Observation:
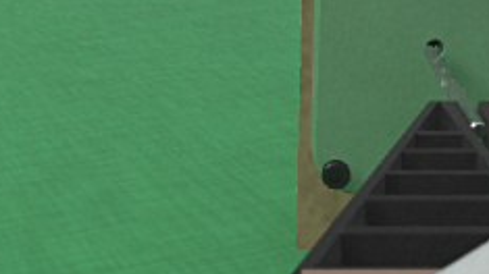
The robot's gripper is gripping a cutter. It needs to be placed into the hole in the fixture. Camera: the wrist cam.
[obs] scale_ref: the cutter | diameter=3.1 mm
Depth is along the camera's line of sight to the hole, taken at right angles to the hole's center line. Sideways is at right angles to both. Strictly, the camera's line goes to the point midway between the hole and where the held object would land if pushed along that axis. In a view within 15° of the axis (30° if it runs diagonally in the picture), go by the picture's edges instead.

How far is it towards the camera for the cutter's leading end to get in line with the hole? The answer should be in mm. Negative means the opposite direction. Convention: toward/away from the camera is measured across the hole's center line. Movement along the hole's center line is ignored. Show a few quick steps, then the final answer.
Leading end at (430, 49), hole at (435, 48)
Gap along the axis ≈ 2.9 mm
Pushed straight in, it lands at (428, 46)
Its miss has a component of 5.4 px towards the camera
Scale that way ≈ 4.61 px/mm
Offset = 5.4 / 4.61 = 1.2 mm
Answer: -1.2
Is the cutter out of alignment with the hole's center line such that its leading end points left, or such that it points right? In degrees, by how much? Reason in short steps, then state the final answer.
Leading end at (430, 49)
50 mm back along its center line: (476, 128)
If it were straight, that would be at (468, 127)
The difference has a component of 7.0 px right
At about 6.43 px/mm, that's 7.0 / 6.43 = 1.1 mm
Its back end leans asin(1.1 / 50) = 1° that way, so its leading end points left
Answer: 1° left
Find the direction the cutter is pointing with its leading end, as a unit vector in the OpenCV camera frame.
[-0.03, -0.30, 0.95]
